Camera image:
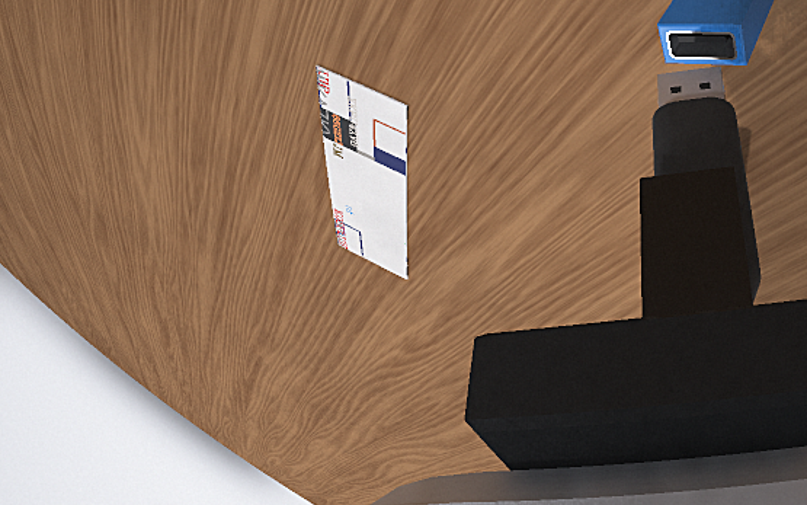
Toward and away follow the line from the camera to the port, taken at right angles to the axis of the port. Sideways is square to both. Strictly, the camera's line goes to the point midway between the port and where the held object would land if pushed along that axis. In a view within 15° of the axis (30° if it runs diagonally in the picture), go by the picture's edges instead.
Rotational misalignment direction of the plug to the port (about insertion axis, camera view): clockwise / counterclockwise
clockwise

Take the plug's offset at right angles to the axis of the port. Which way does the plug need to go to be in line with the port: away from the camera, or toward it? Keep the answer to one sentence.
It needs to go toward the camera.

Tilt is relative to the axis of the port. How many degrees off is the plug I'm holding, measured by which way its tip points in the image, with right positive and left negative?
-19°

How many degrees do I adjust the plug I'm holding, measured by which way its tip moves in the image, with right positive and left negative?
19°
